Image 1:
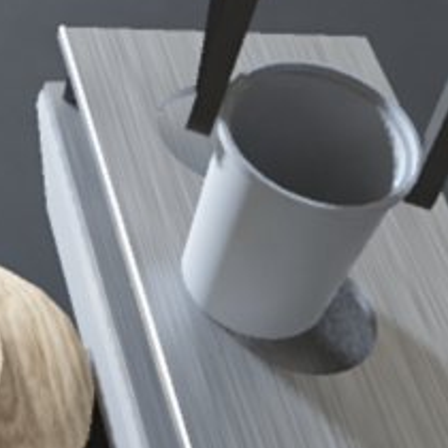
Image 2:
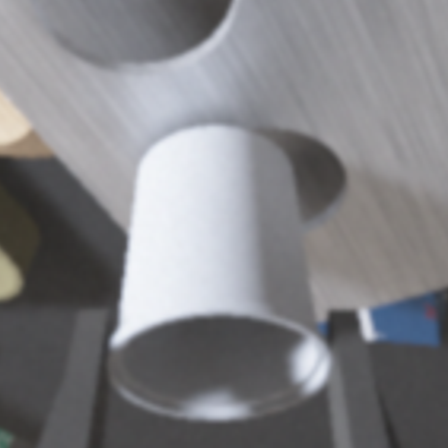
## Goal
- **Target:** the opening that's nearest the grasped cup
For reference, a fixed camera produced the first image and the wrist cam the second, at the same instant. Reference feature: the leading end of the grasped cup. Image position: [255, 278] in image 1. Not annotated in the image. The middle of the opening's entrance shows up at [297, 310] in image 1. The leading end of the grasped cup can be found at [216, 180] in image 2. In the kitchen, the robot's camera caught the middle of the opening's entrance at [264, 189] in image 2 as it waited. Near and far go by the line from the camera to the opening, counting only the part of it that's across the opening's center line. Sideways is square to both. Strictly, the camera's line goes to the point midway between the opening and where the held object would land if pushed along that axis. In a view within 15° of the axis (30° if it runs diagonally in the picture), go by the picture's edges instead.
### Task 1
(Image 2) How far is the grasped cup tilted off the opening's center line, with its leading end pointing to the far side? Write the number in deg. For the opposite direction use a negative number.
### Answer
-3.1

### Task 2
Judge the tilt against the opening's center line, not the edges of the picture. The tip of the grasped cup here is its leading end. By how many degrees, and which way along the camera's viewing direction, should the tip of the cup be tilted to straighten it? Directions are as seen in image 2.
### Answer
3.1° away from the camera

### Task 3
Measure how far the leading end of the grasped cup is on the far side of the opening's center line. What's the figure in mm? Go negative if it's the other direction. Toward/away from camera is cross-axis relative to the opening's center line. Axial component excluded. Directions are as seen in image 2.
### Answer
-4

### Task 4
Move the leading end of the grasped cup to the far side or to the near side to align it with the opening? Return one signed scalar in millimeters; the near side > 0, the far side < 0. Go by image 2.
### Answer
-4

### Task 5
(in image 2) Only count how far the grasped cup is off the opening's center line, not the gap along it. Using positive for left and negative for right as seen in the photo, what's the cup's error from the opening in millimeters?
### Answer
+10 mm

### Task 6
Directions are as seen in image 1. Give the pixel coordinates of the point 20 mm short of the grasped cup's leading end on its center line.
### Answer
[284, 213]

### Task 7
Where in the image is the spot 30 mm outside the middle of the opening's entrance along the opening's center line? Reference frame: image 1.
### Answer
[345, 205]

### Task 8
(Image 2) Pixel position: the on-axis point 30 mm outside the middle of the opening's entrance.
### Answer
[270, 309]

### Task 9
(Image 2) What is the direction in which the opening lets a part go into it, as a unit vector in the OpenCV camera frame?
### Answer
[-0.01, -0.81, 0.58]

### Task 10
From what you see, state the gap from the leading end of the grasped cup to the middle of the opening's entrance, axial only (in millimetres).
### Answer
1 mm

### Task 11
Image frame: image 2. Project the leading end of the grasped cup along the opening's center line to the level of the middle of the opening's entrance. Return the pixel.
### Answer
[216, 177]

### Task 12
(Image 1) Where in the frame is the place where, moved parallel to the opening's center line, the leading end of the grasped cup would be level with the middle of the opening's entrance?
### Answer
[253, 281]
